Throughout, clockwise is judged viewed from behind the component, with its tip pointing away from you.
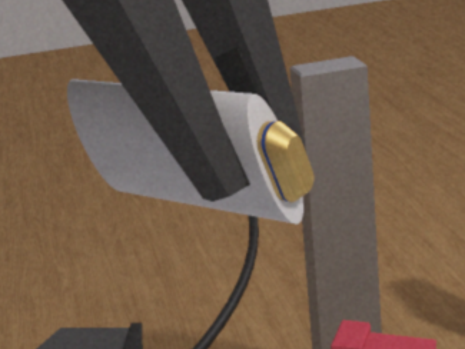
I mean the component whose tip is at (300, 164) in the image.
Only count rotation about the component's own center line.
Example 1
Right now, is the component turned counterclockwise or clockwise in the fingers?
clockwise
